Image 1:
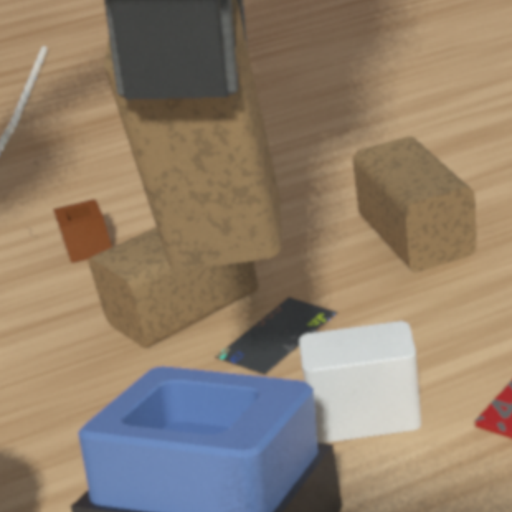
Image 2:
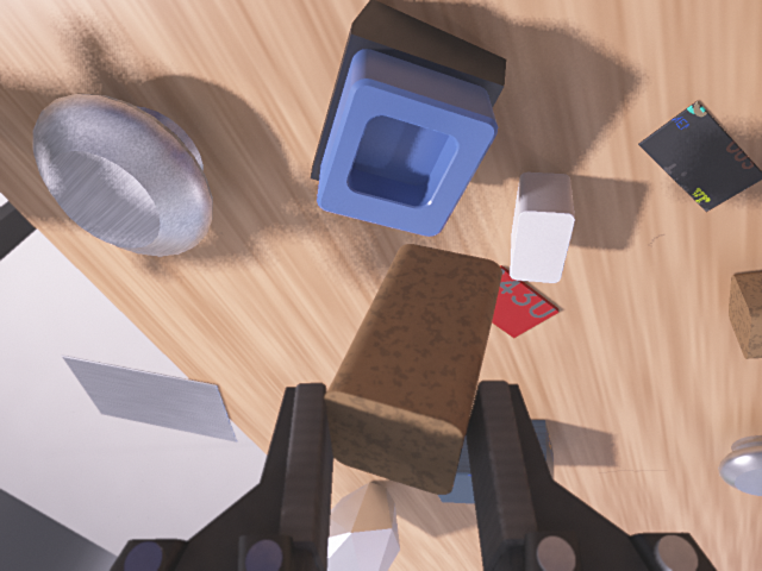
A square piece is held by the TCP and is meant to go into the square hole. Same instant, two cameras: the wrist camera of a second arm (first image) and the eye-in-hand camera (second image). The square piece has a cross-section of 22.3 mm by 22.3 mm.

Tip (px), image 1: (225, 229)
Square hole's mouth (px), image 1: (191, 405)
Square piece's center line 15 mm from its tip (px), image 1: (207, 162)
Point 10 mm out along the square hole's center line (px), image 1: (186, 360)
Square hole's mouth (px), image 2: (401, 165)
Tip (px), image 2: (445, 291)
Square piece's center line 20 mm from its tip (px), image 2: (421, 357)
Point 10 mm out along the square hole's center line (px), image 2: (402, 190)
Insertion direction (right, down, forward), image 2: [-0.01, -0.74, 0.67]
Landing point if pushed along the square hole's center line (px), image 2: (433, 195)
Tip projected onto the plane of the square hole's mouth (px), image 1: (241, 387)
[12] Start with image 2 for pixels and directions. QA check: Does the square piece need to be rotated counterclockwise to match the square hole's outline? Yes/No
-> No
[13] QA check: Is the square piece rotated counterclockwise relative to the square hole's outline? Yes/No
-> Yes
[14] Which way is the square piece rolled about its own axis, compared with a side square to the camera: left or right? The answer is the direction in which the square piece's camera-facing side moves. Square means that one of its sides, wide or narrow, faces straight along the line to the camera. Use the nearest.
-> Left
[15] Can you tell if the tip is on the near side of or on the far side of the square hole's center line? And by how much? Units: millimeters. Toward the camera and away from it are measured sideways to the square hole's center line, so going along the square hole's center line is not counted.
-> 10.6 mm to the far side
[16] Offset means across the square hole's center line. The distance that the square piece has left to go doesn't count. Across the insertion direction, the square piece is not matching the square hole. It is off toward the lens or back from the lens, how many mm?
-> Back from the lens, 10.6 mm.
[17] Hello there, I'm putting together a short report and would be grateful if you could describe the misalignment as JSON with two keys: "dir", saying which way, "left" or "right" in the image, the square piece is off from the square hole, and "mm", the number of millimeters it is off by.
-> {"dir": "right", "mm": 7.5}
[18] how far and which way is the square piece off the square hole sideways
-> 7.5 mm right
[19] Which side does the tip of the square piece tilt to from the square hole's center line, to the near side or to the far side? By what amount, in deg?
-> 9.0° to the far side
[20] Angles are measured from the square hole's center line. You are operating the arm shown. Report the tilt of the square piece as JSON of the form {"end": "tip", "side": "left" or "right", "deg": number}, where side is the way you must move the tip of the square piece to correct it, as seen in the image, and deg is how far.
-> {"end": "tip", "side": "left", "deg": 17.9}
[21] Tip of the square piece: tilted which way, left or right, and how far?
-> 17.9° to the right
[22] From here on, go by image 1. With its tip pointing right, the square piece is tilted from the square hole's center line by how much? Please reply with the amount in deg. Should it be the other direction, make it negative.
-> 8.6
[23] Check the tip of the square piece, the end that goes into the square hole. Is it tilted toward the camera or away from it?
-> Away from it
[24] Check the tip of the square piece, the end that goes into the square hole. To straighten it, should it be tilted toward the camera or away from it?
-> Toward the camera
